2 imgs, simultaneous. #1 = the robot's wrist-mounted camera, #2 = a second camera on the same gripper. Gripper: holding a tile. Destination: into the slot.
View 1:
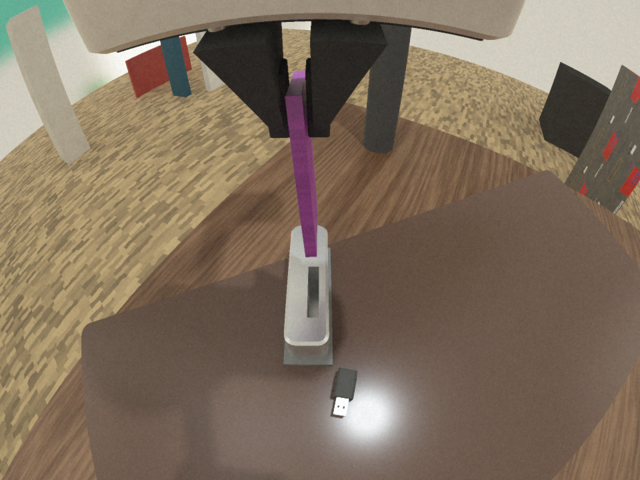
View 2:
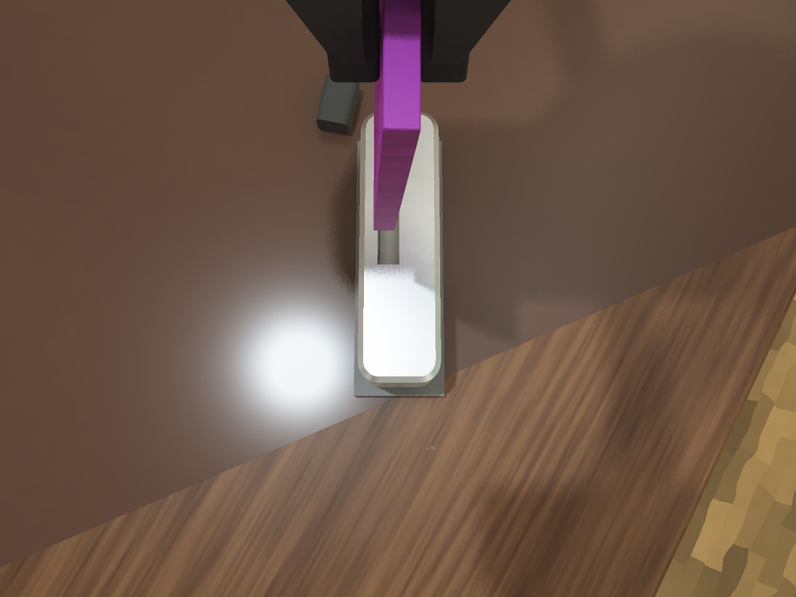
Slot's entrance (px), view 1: (313, 290)
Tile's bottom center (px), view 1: (312, 230)
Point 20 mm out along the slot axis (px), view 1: (312, 274)
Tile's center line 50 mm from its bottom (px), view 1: (303, 142)
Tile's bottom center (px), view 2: (384, 161)
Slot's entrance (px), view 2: (388, 209)
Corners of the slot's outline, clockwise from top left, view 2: (378, 156), (399, 156), (399, 264), (377, 264)
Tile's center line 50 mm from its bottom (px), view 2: (393, 81)
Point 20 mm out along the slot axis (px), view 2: (387, 189)
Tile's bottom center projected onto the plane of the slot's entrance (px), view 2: (387, 222)
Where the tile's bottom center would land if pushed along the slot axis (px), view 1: (313, 284)
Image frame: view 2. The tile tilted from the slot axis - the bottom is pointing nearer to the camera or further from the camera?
Further
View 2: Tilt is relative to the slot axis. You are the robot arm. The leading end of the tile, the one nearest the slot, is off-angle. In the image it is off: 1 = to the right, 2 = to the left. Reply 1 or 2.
2
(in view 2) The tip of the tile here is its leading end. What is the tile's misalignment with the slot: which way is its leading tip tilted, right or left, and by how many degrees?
Left, 3 degrees
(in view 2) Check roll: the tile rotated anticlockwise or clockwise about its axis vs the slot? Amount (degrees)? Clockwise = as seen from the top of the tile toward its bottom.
0°
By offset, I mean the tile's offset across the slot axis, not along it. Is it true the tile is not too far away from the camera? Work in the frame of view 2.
Yes
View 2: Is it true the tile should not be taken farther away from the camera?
No
